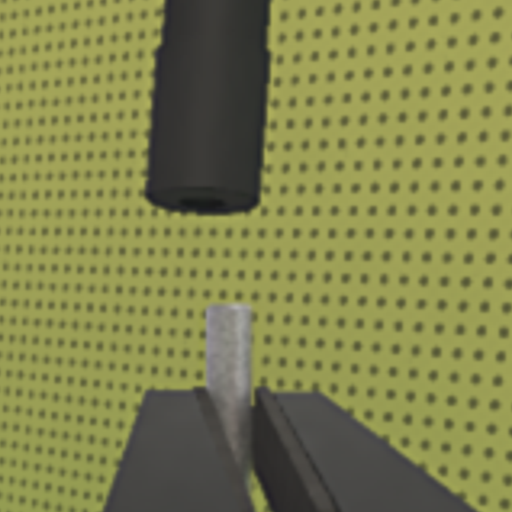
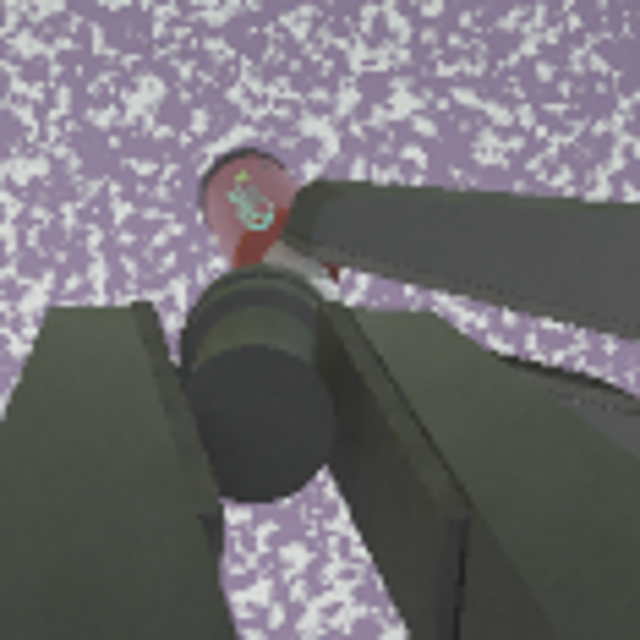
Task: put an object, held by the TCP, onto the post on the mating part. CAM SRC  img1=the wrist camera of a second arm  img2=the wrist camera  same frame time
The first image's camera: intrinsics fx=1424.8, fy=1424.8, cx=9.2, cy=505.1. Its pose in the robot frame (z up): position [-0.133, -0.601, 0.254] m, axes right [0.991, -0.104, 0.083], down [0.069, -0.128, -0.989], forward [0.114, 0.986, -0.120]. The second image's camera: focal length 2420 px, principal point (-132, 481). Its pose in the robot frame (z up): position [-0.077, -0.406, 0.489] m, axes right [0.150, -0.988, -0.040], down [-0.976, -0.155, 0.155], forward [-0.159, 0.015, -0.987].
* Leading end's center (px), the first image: (202, 203)
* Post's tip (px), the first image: (229, 304)
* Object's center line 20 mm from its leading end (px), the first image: (214, 32)
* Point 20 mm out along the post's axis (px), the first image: (228, 124)
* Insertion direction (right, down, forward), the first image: [0.02, 0.99, 0.12]
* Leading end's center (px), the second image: (260, 338)
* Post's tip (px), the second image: (315, 306)
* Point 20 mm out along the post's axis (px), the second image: (342, 349)
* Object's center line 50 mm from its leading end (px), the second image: (256, 387)
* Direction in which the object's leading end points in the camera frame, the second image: [0.16, -0.13, 0.98]
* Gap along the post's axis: 12 mm
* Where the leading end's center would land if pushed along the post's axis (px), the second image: (249, 313)
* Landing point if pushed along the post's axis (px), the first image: (202, 305)
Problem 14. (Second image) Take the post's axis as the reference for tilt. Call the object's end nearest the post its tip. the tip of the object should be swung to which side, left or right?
left
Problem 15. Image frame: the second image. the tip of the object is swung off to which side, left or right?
right
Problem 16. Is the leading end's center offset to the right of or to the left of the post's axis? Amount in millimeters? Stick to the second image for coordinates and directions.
Left, 6 mm
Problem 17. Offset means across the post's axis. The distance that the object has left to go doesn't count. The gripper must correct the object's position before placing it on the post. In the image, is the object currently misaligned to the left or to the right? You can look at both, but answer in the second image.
To the left
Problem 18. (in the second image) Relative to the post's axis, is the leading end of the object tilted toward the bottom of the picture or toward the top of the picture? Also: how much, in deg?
Down, 7°
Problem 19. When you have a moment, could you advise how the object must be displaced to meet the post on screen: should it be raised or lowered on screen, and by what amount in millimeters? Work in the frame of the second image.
Raised, 1 mm
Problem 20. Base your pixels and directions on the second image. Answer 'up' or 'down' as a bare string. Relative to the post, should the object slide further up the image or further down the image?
up
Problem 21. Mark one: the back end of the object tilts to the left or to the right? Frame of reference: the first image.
right
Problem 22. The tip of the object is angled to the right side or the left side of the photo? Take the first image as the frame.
It is angled to the left side.
